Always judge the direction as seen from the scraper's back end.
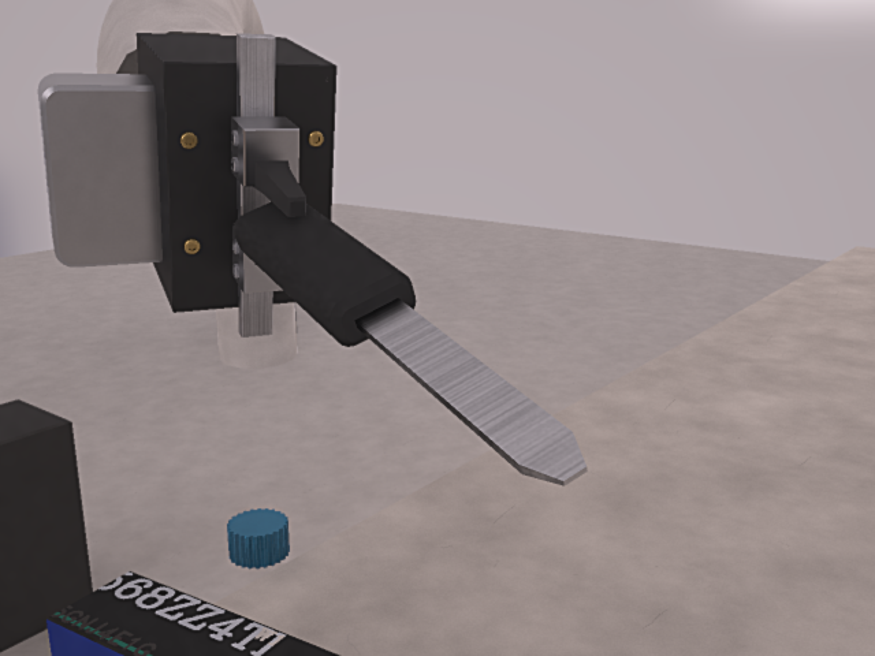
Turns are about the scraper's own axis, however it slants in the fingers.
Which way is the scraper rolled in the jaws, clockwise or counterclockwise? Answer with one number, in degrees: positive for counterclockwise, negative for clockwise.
-20
